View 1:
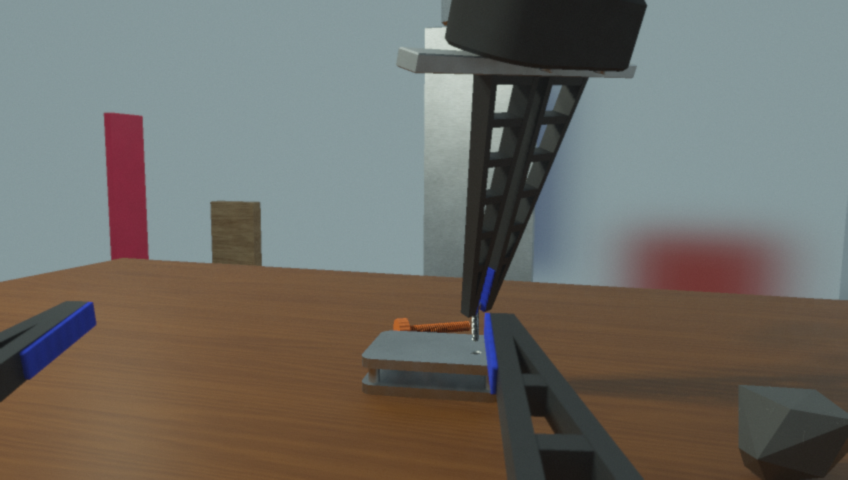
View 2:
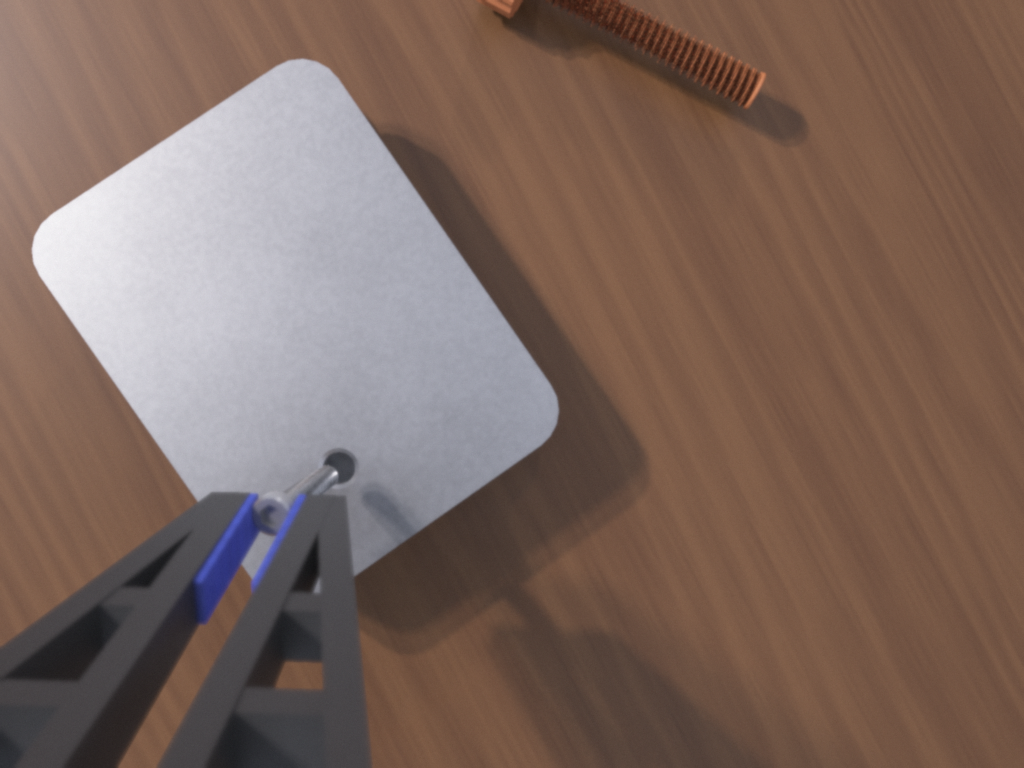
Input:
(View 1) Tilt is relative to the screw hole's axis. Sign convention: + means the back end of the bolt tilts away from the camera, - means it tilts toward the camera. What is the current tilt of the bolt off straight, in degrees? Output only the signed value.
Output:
-16.2
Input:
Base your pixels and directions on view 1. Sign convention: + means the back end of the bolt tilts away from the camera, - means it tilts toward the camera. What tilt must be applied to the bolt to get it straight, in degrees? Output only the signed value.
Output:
+16.2
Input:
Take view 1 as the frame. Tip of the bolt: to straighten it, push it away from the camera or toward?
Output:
Toward
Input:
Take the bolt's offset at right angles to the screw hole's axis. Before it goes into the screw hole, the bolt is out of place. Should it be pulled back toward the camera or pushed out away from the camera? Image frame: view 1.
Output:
Pushed out
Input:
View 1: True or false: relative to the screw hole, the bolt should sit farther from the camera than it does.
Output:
True
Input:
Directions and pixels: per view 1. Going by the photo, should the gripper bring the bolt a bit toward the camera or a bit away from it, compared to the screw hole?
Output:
A bit away from the camera, 1.0 mm.
